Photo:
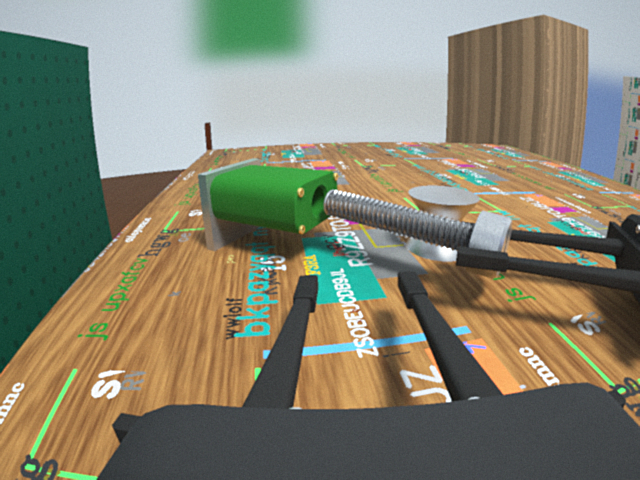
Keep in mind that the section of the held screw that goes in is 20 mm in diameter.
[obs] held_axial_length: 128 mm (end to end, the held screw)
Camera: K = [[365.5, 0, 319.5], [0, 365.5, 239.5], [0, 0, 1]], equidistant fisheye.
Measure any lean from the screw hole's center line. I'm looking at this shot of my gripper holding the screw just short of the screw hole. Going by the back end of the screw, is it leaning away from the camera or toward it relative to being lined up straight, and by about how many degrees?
Toward the camera, 8°

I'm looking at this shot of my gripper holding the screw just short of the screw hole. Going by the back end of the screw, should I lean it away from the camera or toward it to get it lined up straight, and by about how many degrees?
Away from the camera, 8°

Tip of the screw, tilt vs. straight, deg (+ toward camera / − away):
-8°

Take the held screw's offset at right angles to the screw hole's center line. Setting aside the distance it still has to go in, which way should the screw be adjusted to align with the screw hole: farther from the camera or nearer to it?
Nearer

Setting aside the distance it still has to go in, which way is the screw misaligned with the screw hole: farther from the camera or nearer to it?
Farther

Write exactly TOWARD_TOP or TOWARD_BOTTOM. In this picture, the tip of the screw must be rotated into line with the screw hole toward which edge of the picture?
TOWARD_BOTTOM

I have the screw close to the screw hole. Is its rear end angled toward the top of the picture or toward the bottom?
Bottom
